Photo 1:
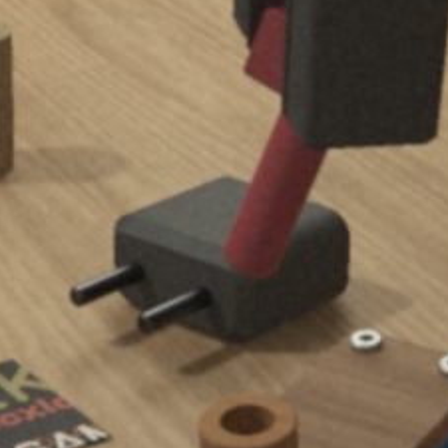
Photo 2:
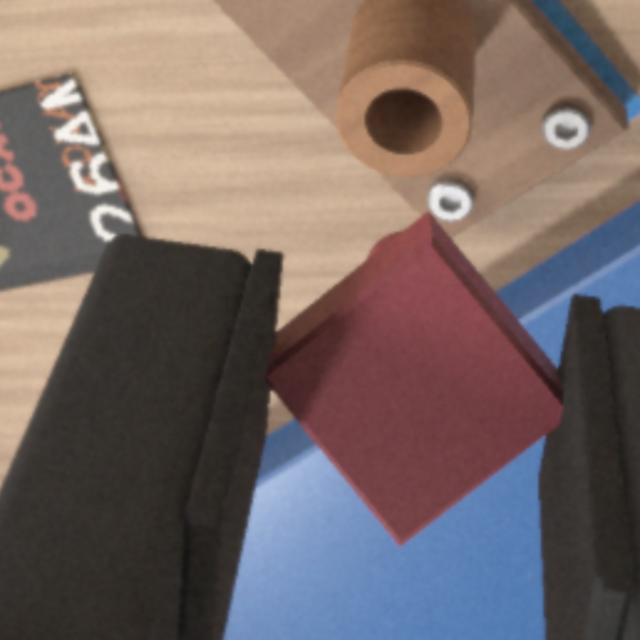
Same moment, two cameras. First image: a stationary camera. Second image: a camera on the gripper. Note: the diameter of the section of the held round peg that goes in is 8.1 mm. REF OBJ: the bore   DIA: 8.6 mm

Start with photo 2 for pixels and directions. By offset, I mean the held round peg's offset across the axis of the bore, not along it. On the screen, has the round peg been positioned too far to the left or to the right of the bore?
It has been positioned too far to the right.

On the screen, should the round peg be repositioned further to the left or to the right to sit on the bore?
It should be repositioned further to the left.

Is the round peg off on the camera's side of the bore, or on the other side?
the camera's side

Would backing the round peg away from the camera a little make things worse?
No

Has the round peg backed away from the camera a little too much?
No

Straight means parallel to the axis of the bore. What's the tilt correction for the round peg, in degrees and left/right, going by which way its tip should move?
2.2° right

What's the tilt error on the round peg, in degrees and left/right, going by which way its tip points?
2.2° left

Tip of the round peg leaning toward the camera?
No

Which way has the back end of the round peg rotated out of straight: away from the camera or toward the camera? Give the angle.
Toward the camera, 24.0°
